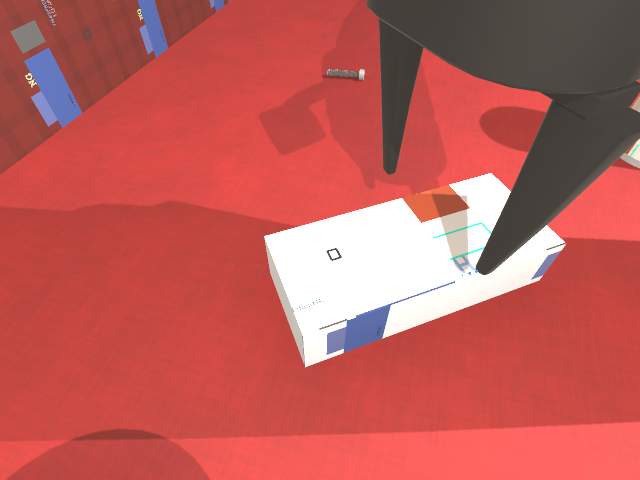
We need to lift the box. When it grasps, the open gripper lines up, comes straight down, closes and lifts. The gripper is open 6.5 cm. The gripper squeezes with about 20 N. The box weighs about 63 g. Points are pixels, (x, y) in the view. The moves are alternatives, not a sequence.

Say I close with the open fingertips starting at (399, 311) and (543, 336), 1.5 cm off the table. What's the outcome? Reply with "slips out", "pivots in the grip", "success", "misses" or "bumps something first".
bumps something first

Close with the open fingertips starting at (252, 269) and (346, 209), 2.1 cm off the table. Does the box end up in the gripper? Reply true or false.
false

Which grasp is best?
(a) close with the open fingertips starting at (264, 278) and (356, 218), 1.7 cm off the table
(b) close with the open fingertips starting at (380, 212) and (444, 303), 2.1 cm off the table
(b)
